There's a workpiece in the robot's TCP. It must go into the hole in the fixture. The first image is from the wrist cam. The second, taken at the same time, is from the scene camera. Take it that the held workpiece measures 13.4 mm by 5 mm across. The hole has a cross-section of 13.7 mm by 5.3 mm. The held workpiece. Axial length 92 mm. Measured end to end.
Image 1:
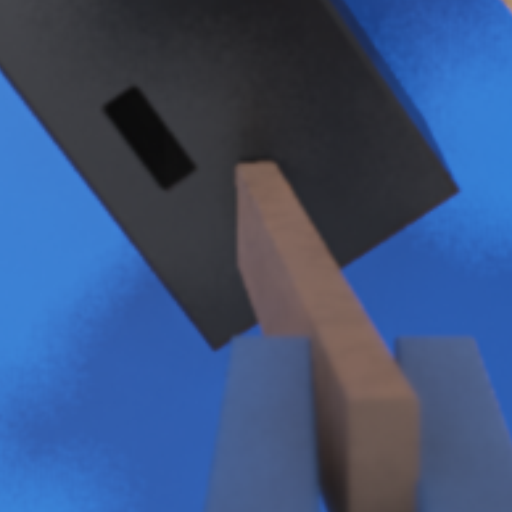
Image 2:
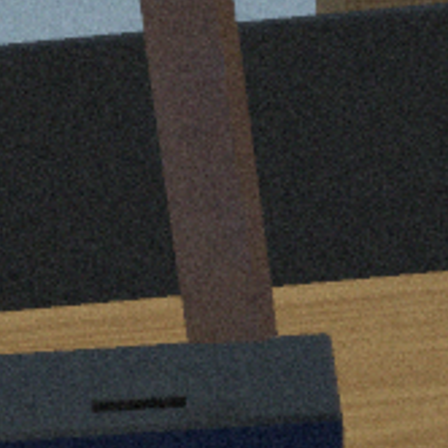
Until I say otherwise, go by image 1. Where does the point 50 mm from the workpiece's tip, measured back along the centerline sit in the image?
[307, 324]
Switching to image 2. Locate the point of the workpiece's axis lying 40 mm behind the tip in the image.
[195, 68]
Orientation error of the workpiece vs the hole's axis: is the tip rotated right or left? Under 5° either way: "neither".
neither
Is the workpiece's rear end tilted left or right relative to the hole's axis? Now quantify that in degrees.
left, 4°
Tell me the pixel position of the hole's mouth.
[138, 403]
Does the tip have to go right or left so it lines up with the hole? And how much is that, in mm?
left, 14 mm
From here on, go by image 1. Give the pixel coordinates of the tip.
[257, 215]
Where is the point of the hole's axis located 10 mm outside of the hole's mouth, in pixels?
[147, 163]
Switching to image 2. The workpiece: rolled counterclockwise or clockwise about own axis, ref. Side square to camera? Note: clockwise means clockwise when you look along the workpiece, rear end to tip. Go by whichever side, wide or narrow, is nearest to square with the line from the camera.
clockwise
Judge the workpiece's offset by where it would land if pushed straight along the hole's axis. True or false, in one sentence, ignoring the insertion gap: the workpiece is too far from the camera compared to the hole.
True, it is too far from the camera.
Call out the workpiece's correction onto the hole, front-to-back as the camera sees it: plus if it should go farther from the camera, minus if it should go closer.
-6 mm
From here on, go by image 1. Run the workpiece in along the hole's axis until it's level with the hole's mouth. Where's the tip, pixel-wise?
[254, 197]
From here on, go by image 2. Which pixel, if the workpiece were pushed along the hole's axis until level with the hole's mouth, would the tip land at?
[235, 382]
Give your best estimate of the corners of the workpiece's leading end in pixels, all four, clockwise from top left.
[186, 342], [205, 334], [279, 334], [260, 342]
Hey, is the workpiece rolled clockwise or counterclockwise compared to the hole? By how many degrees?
clockwise, 34°
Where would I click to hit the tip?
[232, 338]
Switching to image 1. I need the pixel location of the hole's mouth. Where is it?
[149, 139]
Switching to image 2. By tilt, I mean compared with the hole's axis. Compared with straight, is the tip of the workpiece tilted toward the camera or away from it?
The tip is tilted 7° toward the camera.
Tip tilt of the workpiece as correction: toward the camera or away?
As correction, the tip should be tilted 7° away from the camera.
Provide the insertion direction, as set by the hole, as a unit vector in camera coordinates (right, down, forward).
[0.09, 0.92, 0.38]
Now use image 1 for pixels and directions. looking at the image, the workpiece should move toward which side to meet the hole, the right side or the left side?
the left side
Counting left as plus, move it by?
13 mm
